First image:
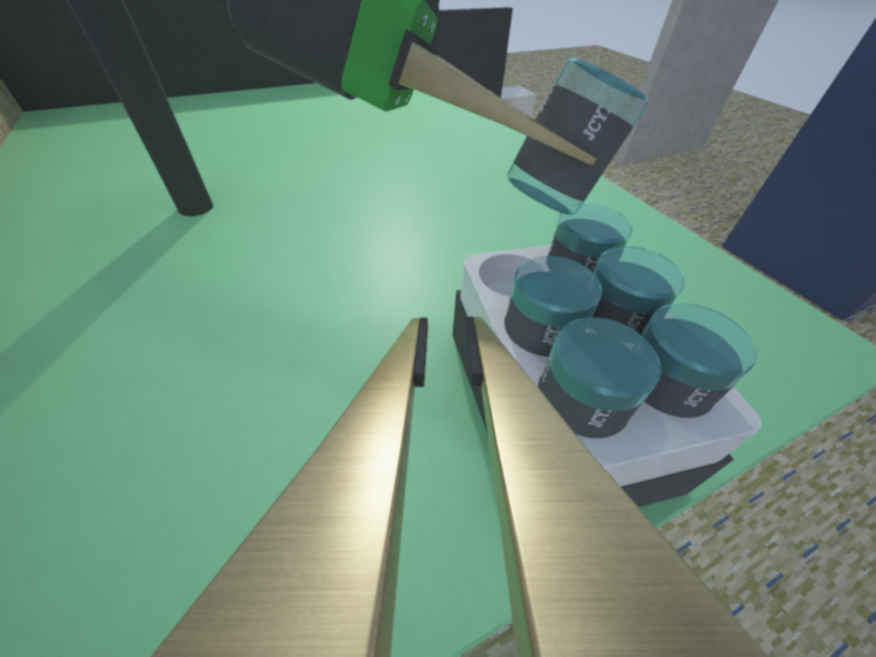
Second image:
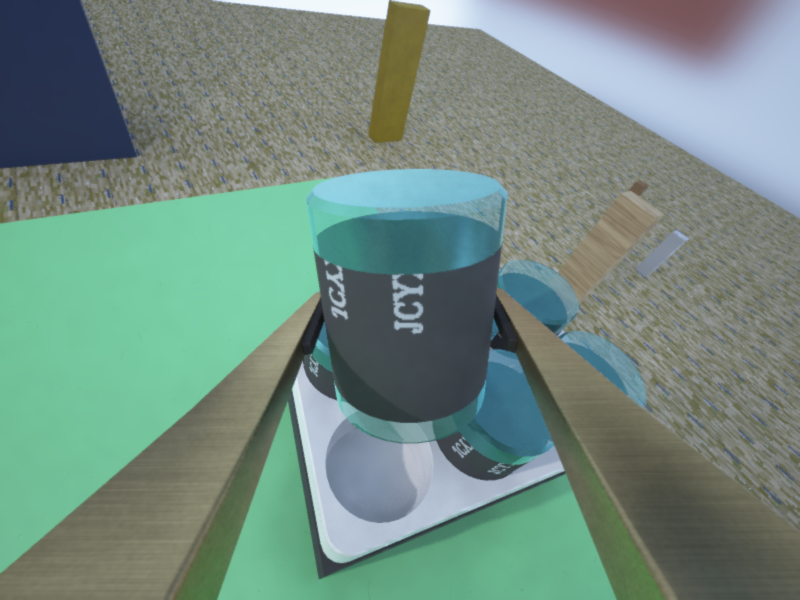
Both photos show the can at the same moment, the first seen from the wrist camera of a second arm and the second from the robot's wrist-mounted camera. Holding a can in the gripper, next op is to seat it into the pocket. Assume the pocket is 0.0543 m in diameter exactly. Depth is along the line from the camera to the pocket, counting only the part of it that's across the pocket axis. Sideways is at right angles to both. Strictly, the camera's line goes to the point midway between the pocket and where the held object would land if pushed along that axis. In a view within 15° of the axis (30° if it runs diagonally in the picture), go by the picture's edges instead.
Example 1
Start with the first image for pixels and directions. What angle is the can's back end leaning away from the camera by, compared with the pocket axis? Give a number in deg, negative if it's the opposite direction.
17

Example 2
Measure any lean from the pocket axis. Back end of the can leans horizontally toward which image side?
Right

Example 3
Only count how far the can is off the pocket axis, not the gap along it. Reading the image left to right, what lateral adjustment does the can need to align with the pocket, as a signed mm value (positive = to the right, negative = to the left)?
-7 mm

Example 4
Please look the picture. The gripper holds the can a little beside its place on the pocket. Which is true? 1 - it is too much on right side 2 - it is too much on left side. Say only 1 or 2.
1

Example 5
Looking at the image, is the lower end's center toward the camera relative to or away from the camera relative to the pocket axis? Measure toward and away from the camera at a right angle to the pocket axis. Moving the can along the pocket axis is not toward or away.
away

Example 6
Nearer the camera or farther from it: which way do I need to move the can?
Nearer the camera.
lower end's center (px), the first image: x=540, y=196
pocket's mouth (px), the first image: x=512, y=274
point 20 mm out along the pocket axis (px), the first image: x=517, y=253
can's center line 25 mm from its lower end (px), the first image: x=561, y=159
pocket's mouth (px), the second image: x=380, y=459
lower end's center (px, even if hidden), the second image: x=409, y=386
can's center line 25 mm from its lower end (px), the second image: x=408, y=330
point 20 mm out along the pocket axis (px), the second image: x=388, y=446
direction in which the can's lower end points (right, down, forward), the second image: [0.03, 0.87, 0.49]
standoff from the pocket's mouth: 0.067 m
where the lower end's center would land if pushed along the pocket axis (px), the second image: x=379, y=444
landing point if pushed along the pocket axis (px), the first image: x=521, y=274

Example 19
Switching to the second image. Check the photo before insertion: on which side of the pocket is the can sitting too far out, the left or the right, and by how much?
The left, 4 mm

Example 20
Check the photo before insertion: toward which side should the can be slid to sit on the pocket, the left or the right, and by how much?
The right, 4 mm
